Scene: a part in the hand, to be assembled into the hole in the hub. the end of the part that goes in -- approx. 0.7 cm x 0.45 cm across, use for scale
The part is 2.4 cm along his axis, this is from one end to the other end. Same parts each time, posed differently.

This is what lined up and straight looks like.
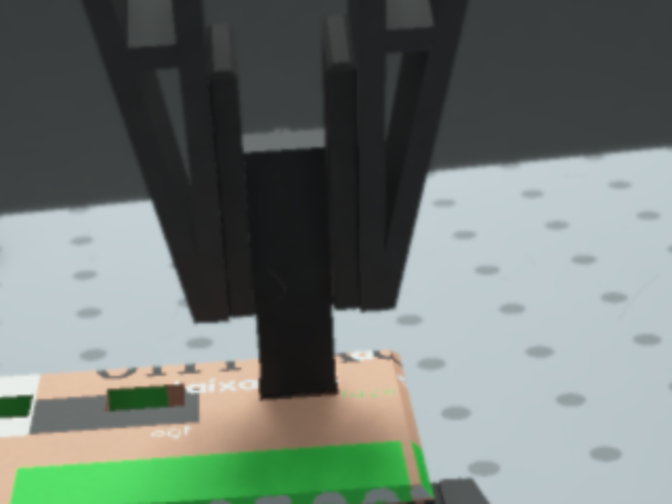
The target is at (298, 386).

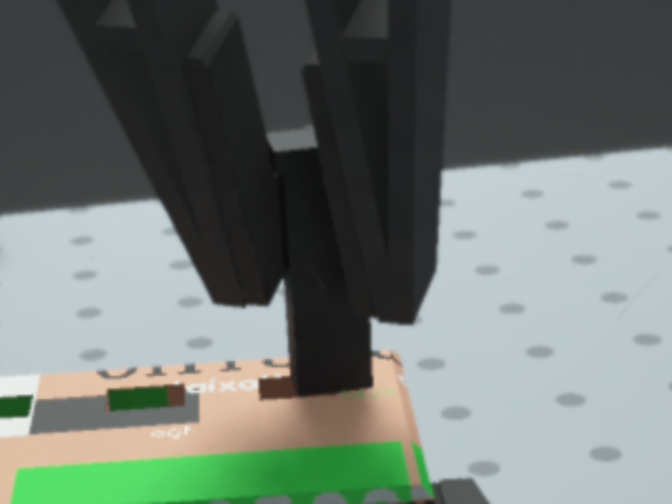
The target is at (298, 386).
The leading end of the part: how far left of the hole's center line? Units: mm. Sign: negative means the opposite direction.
-3
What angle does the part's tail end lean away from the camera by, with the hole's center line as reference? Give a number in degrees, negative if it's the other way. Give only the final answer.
-1
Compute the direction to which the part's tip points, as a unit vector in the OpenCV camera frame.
[0.06, 0.88, 0.47]

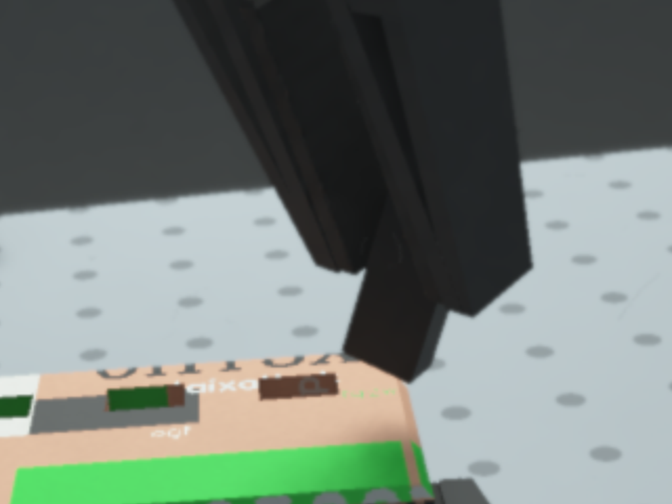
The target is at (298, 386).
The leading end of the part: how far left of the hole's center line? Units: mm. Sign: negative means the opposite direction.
-8
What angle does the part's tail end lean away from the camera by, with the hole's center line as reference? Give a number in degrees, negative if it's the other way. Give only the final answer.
-4
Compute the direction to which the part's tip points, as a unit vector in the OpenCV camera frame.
[-0.24, 0.83, 0.51]

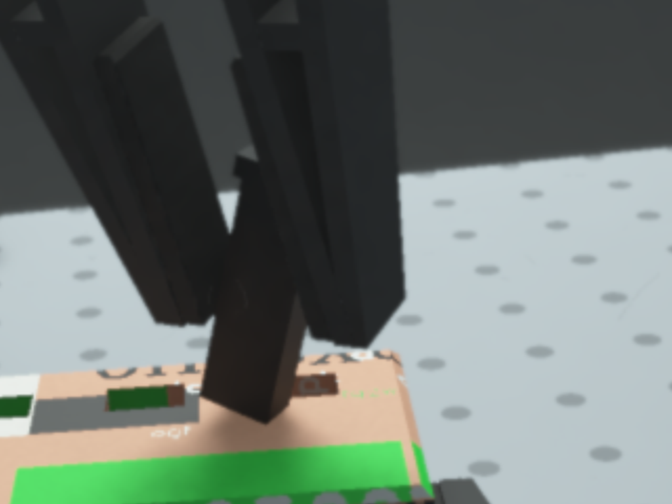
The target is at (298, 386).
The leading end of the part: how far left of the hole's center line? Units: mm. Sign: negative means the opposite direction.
5
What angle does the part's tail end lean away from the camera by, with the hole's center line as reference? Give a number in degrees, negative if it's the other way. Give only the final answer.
-4
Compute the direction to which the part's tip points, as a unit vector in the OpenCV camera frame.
[-0.19, 0.84, 0.50]
